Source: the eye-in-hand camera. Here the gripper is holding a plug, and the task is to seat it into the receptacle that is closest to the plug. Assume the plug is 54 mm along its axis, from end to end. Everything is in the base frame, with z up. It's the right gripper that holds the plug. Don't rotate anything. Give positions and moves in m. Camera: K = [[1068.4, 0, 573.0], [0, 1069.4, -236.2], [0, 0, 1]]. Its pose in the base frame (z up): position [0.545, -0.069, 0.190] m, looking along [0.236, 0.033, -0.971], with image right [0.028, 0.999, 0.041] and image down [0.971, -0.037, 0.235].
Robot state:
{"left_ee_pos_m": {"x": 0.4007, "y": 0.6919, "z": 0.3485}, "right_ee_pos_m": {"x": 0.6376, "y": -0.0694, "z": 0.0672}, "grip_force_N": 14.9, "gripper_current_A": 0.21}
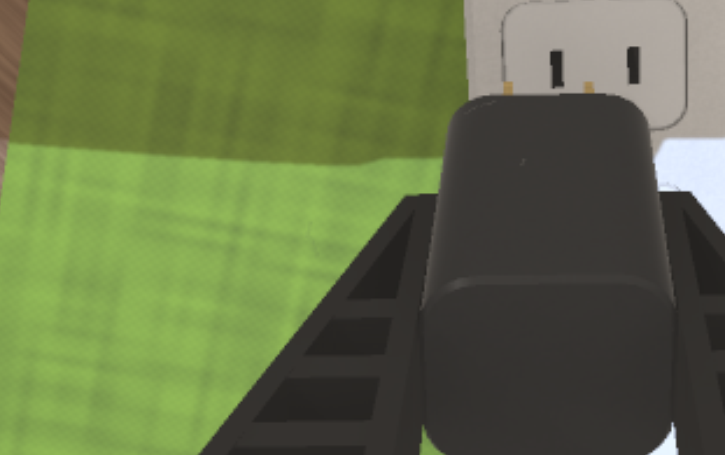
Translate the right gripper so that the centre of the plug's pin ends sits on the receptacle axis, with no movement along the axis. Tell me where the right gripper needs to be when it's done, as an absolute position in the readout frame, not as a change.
{"x": 0.6362, "y": -0.0615, "z": 0.0672}
